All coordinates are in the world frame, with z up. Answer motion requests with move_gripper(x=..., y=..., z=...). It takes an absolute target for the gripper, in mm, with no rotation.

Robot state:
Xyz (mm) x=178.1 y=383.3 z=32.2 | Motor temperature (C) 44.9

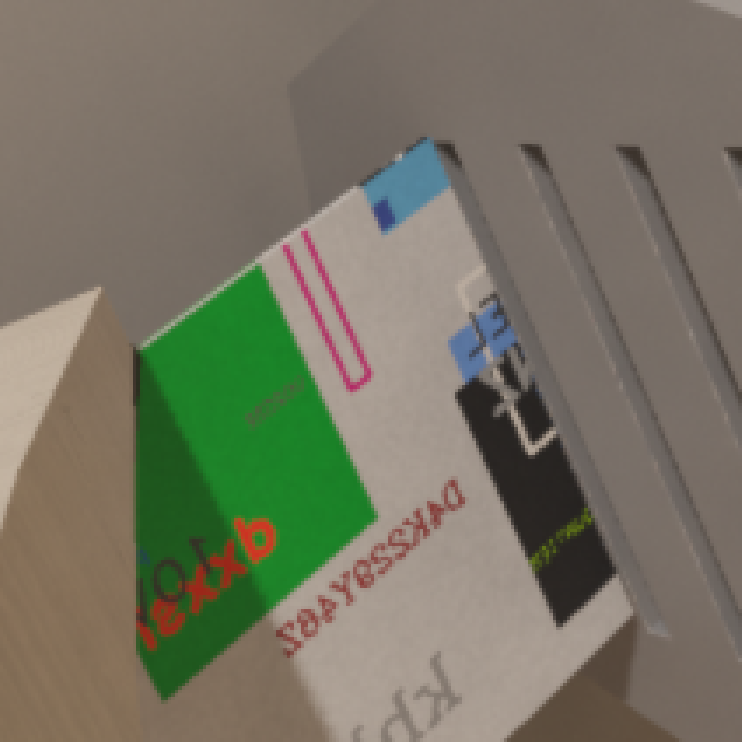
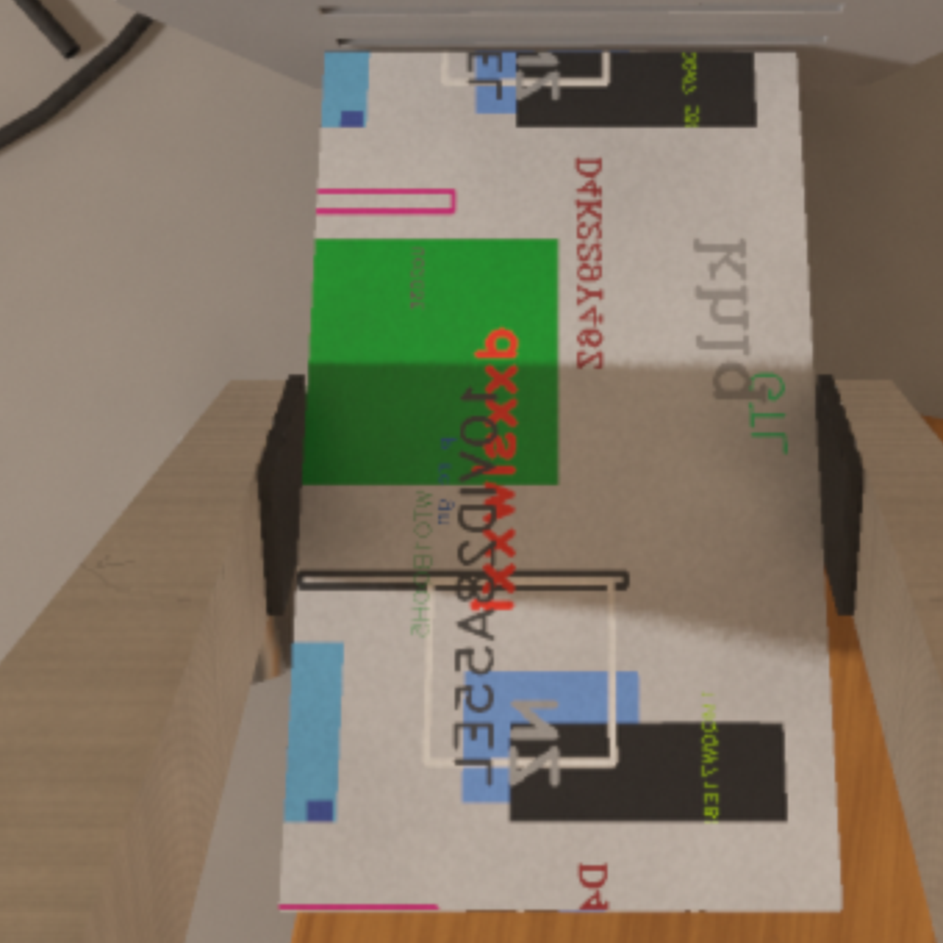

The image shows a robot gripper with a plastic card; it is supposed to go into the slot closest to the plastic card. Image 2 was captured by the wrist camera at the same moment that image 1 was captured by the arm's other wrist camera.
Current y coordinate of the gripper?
383.3

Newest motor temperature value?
44.9 C
